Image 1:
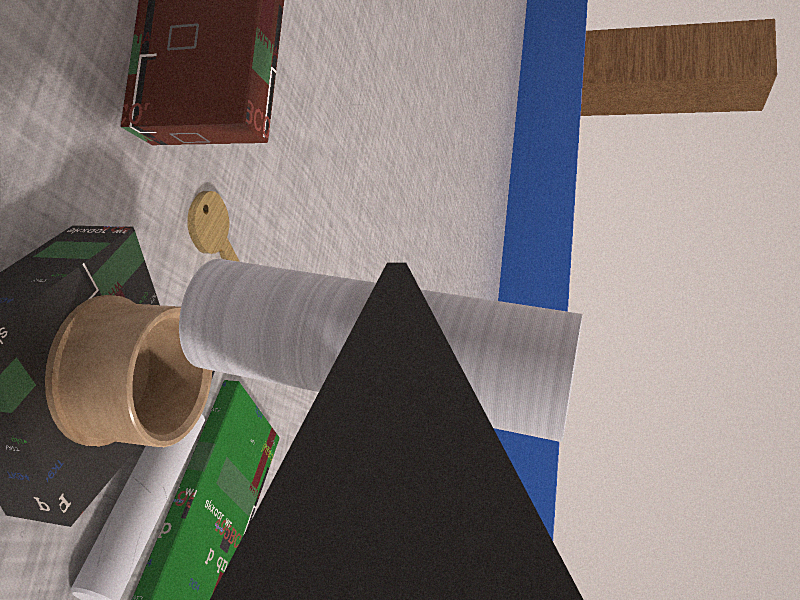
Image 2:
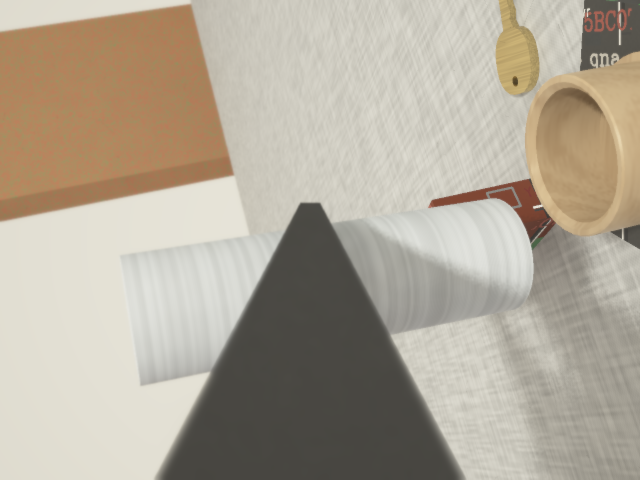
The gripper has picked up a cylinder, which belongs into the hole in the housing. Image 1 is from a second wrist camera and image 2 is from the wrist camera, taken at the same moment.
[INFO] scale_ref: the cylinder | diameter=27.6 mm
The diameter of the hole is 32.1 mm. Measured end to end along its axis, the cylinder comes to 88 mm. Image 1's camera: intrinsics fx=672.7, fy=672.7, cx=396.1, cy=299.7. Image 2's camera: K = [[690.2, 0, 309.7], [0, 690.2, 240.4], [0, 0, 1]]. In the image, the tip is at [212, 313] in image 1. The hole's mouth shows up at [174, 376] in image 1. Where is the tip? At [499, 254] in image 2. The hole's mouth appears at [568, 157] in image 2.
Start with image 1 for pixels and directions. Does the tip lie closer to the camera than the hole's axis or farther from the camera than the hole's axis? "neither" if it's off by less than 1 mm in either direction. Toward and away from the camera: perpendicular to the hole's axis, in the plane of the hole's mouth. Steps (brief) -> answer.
Image 1: tip at [212, 313], hole at [174, 376]
Image 2: tip at [499, 254], hole at [568, 157]
Let g be the gap along the axis, d the offset away from image 1's camera, and s the offset downward in image 1
s ≈ -17.1 mm
In image 1 it looks 6.8 mm out along the axis: 0.83 g + 0.56 d + 0.03 s = 6.8
In image 2 it looks 19.6 mm across the axis (down is positive): -0.88 d - 0.48 s = 19.6
Solving: g = 17.5 mm, d = -12.9 mm
So: closer
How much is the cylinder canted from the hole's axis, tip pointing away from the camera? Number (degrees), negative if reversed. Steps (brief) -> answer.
If it were straight, the cylinder would be seen about 58° from end-on
It's seen about 59° from end-on
Its rear end leans 59 - 58 = 1° farther from the camera, so its tip points closer to the camera
So: -1
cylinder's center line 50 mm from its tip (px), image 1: [402, 347]
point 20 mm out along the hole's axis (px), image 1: [239, 382]
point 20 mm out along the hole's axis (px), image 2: [491, 173]
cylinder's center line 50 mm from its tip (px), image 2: [304, 289]
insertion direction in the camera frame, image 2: [0.96, -0.21, 0.20]
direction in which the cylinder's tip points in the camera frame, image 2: [0.95, -0.15, 0.28]
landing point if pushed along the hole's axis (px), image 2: [563, 239]
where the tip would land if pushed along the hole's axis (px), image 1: [151, 309]
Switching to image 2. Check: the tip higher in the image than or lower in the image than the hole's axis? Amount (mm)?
lower, 19.0 mm
